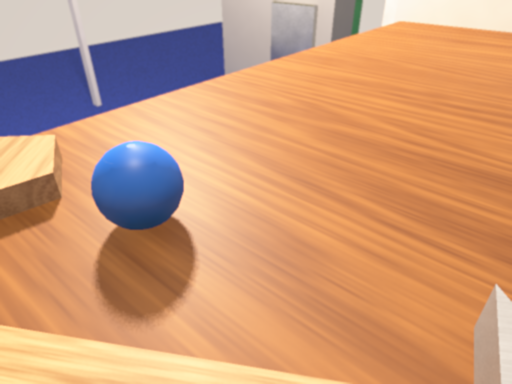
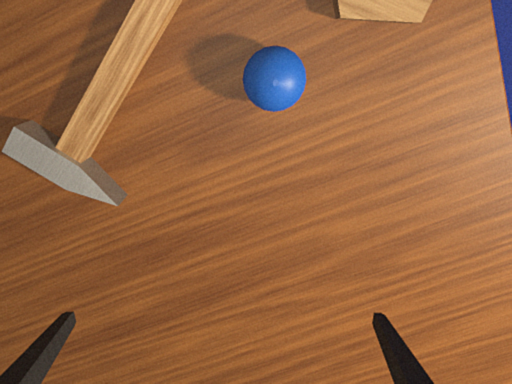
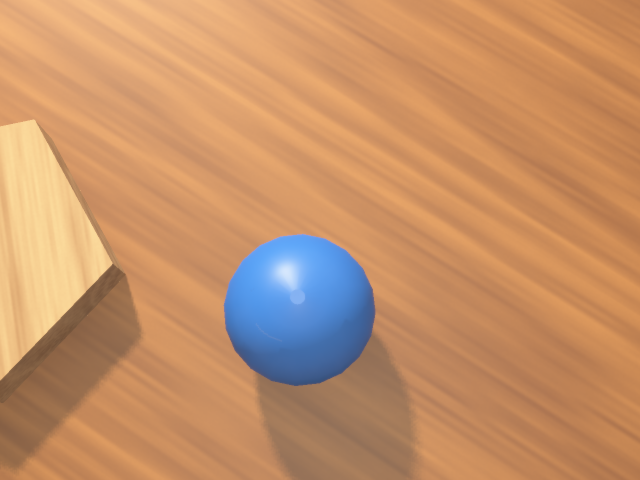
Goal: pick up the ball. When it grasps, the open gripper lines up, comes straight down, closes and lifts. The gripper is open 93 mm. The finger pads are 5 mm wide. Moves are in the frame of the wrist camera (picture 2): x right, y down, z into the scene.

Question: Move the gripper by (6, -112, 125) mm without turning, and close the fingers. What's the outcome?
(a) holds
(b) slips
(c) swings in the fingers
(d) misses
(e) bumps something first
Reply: a

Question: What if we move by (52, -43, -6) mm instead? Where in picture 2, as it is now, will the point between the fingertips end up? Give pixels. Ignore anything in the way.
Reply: (397, 178)

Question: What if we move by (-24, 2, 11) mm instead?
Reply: (156, 310)

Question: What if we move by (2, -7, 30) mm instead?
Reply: (236, 272)

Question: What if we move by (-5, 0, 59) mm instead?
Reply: (224, 274)

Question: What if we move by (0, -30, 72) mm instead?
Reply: (236, 209)

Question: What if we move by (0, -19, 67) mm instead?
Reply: (235, 232)

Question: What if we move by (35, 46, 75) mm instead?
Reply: (303, 355)
